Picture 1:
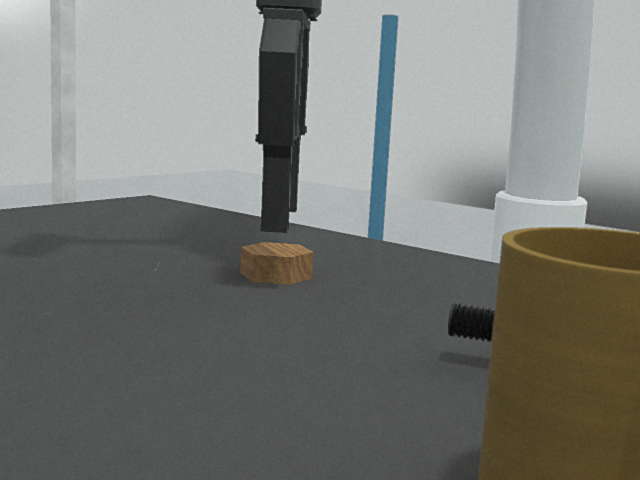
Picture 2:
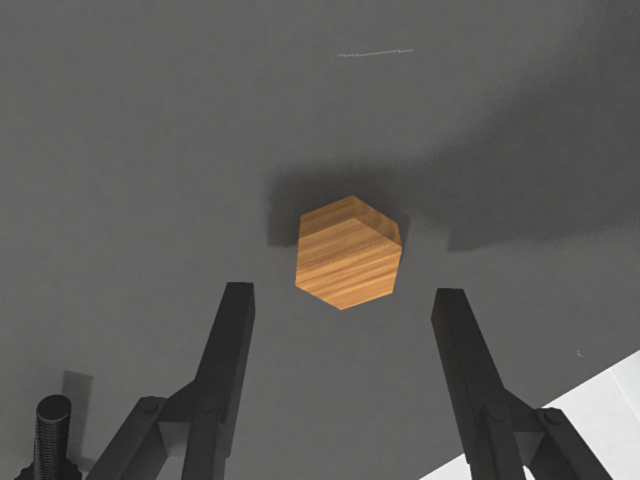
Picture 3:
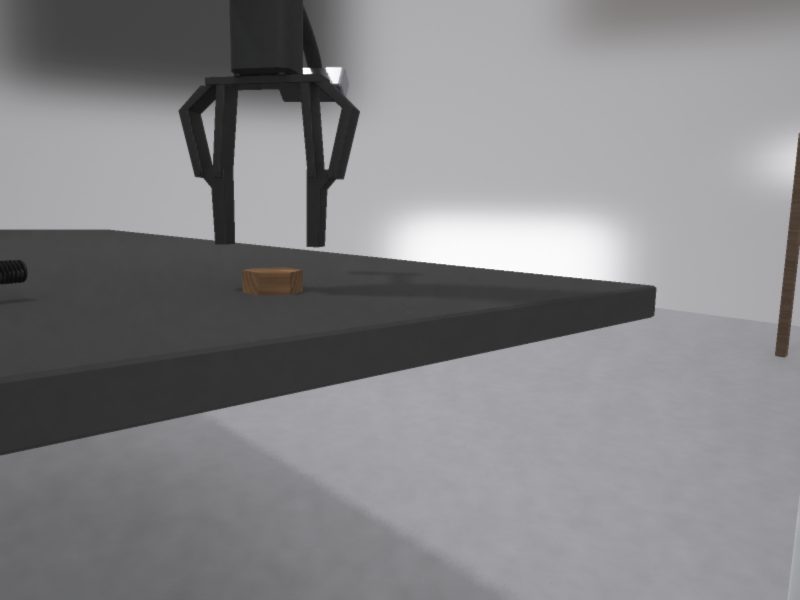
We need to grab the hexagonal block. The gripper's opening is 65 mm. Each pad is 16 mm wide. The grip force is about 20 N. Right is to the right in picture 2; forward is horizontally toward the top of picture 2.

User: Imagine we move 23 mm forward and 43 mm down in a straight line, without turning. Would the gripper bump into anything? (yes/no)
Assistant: yes
